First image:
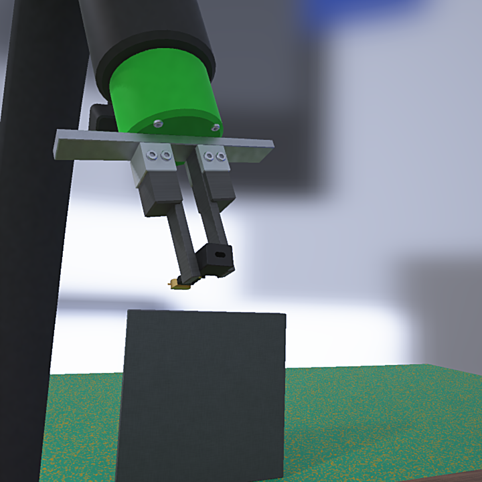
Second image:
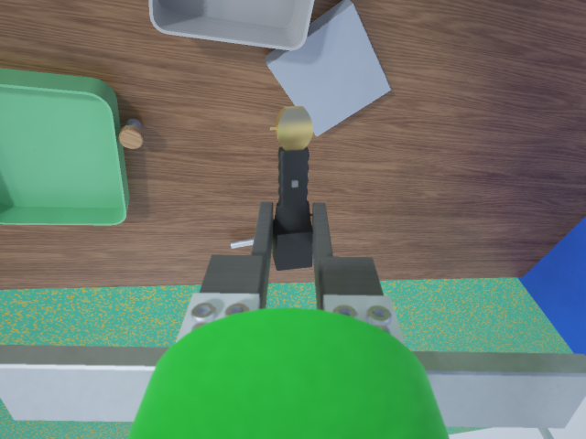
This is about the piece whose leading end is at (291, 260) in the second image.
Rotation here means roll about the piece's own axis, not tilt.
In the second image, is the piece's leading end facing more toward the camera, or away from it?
away

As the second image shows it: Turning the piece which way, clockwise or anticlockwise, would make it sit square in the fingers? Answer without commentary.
clockwise

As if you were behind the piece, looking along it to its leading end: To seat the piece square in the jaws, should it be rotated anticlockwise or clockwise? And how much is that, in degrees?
11.8° clockwise
